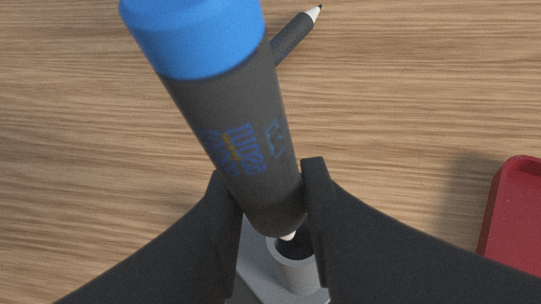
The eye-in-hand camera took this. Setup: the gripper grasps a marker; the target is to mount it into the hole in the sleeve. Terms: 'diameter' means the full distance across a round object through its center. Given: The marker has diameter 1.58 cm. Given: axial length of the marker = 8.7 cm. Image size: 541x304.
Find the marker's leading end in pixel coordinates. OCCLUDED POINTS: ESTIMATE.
(289, 239)
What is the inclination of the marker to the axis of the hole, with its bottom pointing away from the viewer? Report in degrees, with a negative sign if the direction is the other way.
+1
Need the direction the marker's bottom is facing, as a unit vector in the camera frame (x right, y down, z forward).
[0.18, 0.55, 0.82]
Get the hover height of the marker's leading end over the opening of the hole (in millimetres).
6.8
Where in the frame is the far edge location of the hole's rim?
(292, 213)
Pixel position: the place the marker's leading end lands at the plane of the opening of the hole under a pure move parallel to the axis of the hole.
(291, 246)
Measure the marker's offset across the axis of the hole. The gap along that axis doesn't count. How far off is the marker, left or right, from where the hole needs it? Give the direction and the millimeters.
2.5 mm left
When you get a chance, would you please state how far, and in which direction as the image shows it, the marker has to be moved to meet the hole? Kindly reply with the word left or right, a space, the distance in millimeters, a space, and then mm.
right 2.5 mm
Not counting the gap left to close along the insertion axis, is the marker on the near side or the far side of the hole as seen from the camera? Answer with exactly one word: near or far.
near
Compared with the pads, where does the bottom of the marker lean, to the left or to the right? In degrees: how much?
4 degrees right
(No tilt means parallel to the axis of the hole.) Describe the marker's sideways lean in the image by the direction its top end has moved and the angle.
Left, 4°
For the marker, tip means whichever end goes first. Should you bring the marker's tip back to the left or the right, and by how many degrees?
The left, 4°
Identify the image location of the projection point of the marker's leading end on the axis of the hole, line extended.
(295, 228)
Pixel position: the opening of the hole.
(296, 235)
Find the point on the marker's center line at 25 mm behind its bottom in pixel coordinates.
(276, 207)
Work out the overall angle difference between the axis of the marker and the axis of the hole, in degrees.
4
